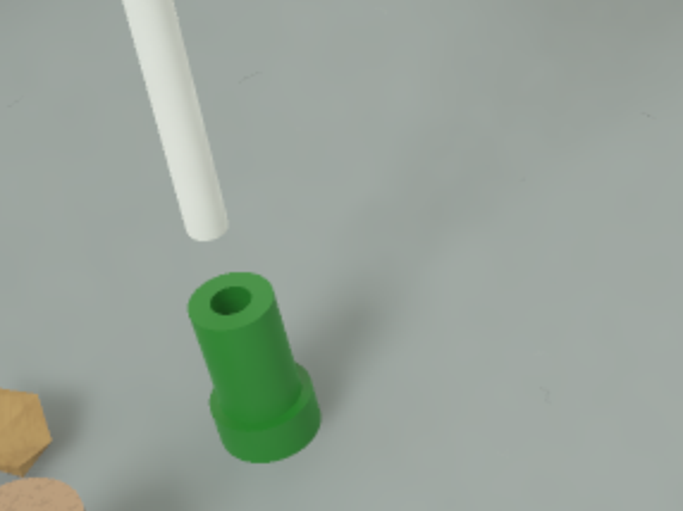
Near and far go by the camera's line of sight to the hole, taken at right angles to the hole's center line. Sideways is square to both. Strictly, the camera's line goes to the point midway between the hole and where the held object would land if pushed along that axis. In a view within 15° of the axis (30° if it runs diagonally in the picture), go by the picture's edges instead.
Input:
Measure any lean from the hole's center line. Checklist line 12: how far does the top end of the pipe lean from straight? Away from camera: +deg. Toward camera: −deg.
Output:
-5.5°
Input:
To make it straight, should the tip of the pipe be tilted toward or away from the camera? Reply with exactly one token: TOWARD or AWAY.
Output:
TOWARD
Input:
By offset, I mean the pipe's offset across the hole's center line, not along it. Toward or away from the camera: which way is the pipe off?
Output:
Away from the camera
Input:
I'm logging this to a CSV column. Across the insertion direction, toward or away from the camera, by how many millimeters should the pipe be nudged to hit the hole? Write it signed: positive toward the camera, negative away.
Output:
7.2
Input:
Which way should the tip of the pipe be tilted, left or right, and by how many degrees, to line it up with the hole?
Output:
Right, 2.3 degrees
